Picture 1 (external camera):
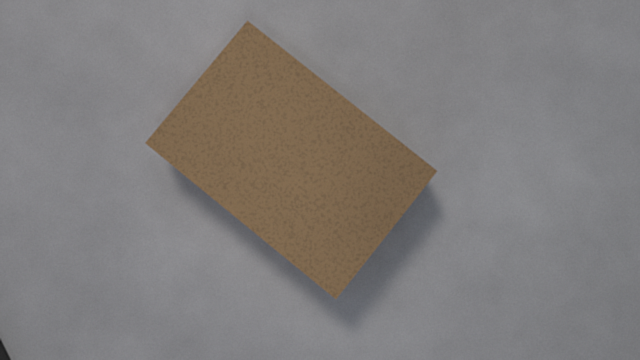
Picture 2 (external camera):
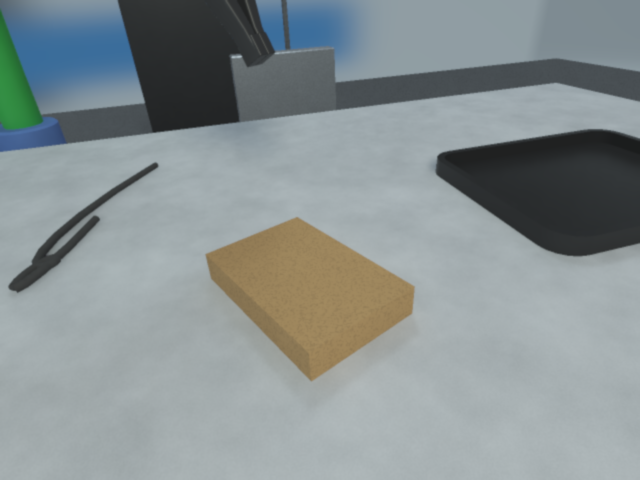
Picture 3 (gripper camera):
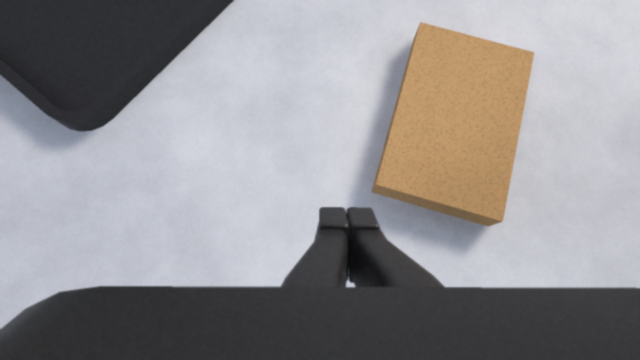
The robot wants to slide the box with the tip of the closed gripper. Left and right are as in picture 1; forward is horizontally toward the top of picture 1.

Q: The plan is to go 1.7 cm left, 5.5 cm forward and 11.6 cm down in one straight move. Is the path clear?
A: No
